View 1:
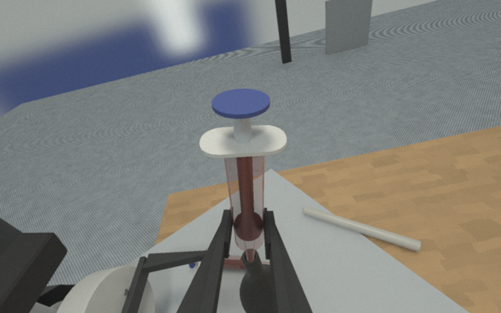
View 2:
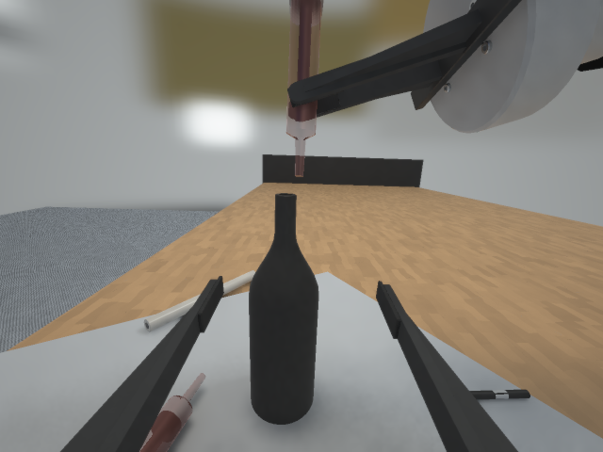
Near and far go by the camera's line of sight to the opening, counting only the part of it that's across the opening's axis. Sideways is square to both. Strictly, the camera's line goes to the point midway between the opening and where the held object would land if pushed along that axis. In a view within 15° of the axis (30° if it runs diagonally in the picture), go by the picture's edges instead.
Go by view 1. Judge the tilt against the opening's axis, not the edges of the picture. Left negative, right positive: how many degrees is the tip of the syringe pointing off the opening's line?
-9°

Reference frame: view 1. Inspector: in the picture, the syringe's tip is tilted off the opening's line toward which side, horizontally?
Left

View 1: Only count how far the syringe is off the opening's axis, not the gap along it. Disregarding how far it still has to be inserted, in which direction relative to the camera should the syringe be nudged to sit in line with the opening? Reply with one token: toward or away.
away

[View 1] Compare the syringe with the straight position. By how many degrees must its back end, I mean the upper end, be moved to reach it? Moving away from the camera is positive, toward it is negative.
+4°

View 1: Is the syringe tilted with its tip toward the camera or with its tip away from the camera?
It's tilted 4° with its tip away from the camera.
